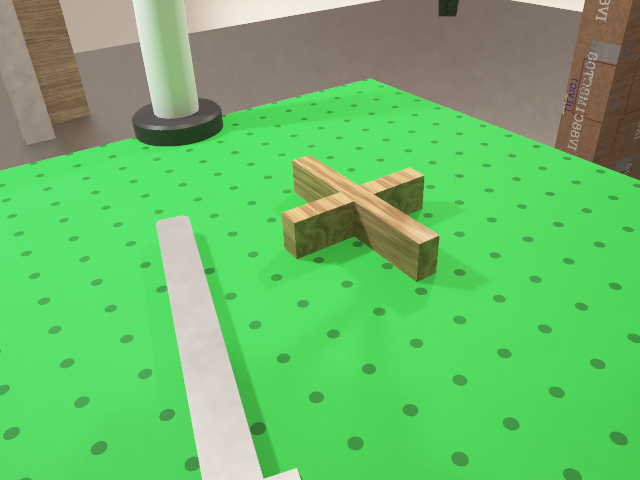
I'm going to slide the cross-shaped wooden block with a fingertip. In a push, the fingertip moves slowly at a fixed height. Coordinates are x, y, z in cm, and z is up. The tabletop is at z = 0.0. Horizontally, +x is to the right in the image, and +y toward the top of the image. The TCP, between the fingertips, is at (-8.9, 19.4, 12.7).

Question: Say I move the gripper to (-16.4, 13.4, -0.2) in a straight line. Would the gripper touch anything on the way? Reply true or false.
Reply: true
